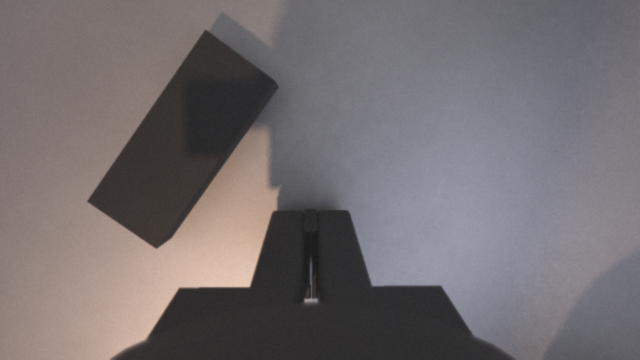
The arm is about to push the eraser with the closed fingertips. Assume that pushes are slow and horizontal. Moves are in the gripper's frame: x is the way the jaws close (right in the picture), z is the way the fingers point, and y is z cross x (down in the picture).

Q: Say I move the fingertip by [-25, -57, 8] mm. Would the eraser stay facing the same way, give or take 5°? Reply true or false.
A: false
